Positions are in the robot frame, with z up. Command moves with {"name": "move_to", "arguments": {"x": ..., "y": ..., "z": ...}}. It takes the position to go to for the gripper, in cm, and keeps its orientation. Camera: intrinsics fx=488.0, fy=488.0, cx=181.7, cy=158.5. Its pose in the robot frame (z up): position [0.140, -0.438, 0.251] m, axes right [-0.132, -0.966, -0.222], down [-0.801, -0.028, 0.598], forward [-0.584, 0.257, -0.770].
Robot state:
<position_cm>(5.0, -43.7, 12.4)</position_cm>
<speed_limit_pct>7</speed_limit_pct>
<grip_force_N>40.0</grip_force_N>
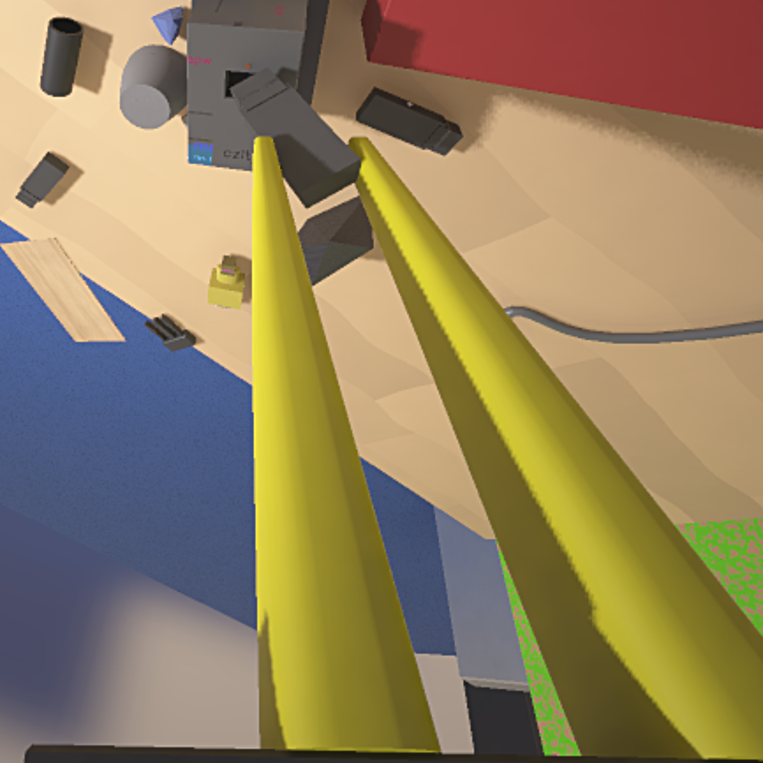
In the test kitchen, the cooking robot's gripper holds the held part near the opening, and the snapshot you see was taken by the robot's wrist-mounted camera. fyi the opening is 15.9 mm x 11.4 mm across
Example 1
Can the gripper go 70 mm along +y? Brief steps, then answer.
Now at (5.0, -43.7, 12.4)
Move by (0.0, 7.0, 0.0)
x: 5.0 + 0.0 = 5.0
y: -43.7 + 7.0 = -36.7
z: 12.4 + 0.0 = 12.4
Answer: {"name": "move_to", "arguments": {"x": 5.0, "y": -36.7, "z": 12.4}}
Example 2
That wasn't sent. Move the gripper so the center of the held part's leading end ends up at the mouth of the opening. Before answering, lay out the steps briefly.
Now at (5.0, -43.7, 12.4)
Move by (-0.3, 0.3, -0.6)
x: 5.0 - 0.3 = 4.7
y: -43.7 + 0.3 = -43.4
z: 12.4 - 0.6 = 11.8
Answer: {"name": "move_to", "arguments": {"x": 4.7, "y": -43.4, "z": 11.8}}
